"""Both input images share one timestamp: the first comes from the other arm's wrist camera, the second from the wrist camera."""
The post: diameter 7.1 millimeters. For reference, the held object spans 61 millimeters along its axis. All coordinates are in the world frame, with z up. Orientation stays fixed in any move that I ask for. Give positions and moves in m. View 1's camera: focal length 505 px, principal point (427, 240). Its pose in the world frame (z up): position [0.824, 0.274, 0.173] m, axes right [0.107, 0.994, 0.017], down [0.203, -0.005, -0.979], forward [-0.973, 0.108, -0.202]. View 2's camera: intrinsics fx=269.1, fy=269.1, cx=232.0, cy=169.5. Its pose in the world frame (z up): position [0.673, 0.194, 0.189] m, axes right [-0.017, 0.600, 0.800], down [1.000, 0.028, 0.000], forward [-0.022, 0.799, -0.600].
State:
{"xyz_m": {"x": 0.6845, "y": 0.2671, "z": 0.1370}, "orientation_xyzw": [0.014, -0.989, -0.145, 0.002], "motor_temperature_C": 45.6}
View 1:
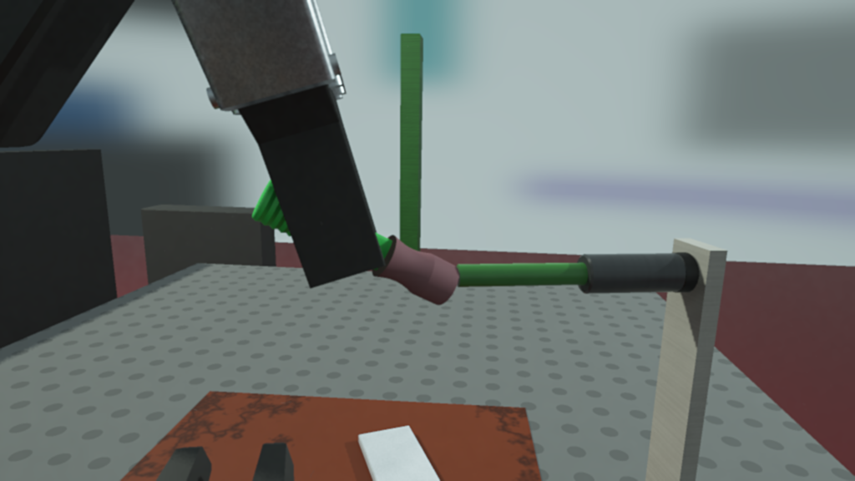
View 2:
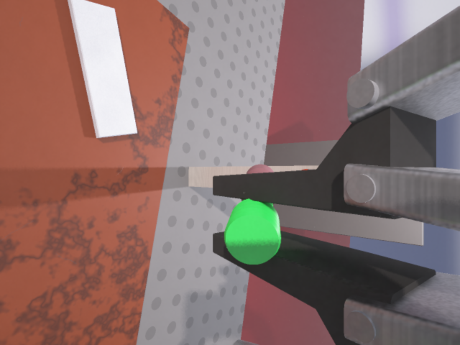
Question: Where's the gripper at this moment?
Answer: {"x": 0.6845, "y": 0.2671, "z": 0.1370}
